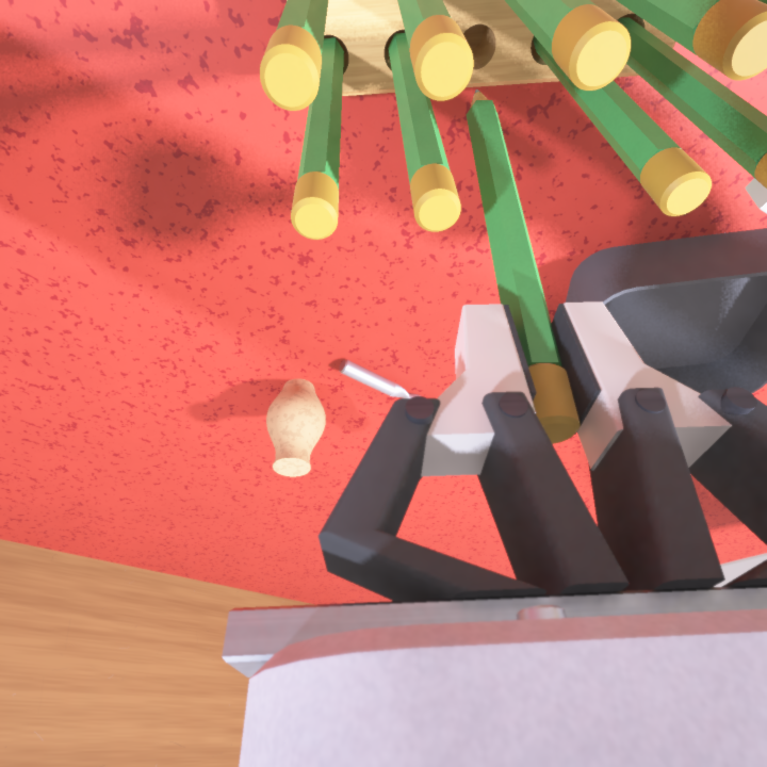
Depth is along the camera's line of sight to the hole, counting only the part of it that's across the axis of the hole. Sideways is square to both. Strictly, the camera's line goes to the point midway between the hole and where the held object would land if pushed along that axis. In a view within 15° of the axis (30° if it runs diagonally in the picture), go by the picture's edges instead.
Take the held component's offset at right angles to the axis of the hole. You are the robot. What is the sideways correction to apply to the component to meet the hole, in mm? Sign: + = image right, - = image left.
+6.2 mm
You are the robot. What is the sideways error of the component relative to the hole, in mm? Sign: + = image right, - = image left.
-6.2 mm
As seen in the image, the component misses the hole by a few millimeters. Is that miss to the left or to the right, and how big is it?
To the left, 6.2 mm
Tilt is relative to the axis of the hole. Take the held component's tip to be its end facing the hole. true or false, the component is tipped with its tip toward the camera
true
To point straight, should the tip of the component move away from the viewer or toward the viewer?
away
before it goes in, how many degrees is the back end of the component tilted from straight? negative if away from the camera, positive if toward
-3°
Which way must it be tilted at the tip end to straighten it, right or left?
left
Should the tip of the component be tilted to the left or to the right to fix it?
The tip should be tilted to the left.
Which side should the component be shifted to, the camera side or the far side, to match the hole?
The camera side, 2.9 mm.
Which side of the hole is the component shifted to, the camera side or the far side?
The far side, 2.9 mm.
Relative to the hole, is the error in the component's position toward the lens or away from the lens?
Away from the lens
